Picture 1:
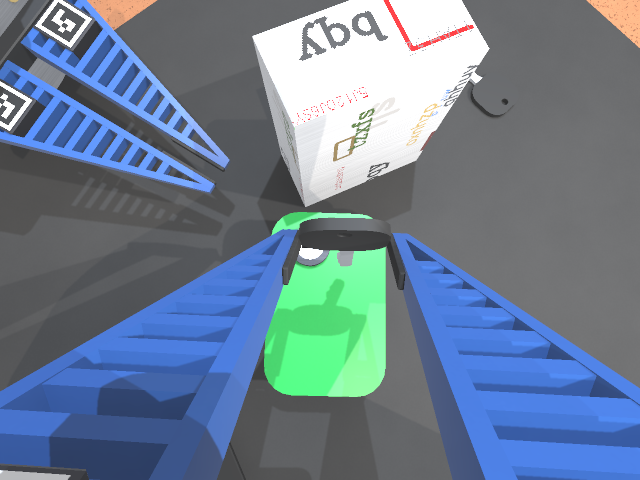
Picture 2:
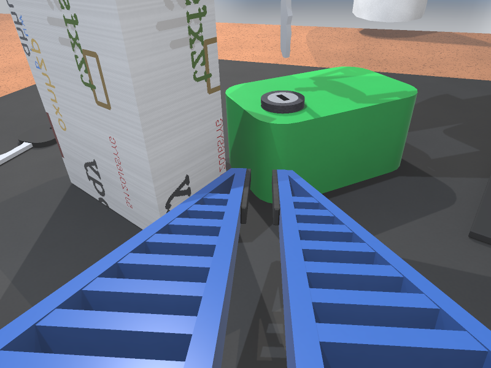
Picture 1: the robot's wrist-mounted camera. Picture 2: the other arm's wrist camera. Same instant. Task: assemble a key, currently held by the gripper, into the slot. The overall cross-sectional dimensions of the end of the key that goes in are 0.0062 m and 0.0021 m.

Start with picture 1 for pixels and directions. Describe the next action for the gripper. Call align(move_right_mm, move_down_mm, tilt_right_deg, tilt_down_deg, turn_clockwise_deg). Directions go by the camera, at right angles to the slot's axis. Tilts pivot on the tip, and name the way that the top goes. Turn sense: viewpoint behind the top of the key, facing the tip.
align(-13.5, -9.5, 3, 3, 0)

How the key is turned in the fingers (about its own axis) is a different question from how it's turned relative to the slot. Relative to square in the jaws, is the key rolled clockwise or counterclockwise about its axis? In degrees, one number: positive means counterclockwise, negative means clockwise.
+2
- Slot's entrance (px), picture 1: [310, 245]
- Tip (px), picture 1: [343, 264]
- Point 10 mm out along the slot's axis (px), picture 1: [309, 240]
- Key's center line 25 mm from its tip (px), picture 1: [344, 251]
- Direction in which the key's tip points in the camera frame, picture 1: [0.03, 0.22, 0.98]
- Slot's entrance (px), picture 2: [282, 97]
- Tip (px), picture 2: [286, 57]
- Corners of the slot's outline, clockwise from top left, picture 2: [275, 95], [281, 94], [290, 99], [284, 101]
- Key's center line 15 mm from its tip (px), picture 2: [286, 18]
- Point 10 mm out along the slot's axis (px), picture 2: [283, 72]
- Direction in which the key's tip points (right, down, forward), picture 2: [0.05, 0.79, 0.61]
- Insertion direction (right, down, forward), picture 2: [0.03, 0.83, 0.55]
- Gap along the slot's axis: 1.2 cm
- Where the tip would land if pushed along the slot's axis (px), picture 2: [285, 84]
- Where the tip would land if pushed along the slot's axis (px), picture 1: [341, 267]

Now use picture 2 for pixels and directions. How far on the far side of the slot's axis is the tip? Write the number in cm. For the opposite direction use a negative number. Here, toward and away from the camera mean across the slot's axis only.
+1.6

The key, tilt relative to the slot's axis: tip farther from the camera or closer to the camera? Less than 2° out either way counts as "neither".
Farther

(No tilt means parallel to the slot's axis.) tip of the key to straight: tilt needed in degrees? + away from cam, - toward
-4°
